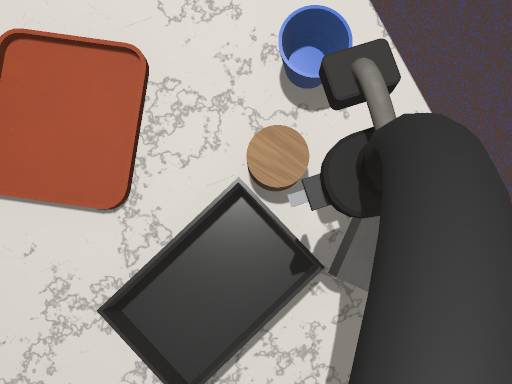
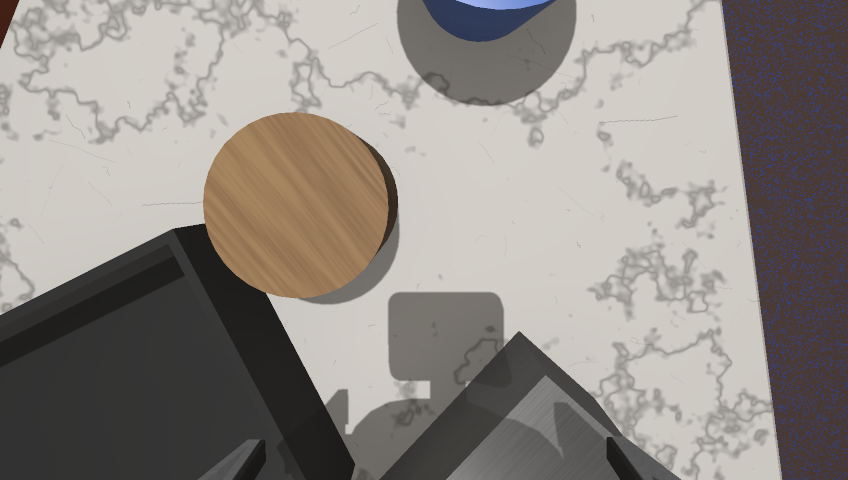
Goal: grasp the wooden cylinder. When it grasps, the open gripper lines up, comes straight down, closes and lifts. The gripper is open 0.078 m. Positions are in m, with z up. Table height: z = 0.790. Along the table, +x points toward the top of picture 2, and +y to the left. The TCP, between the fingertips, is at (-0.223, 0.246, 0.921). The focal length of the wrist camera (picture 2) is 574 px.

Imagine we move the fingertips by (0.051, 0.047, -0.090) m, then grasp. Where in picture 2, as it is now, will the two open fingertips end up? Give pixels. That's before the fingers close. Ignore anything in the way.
(208, 209) and (413, 206)

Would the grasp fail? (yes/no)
no

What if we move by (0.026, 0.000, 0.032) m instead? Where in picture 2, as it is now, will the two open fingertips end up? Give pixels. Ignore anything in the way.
(208, 387) and (667, 382)

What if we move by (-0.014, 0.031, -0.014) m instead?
(160, 478) and (464, 476)
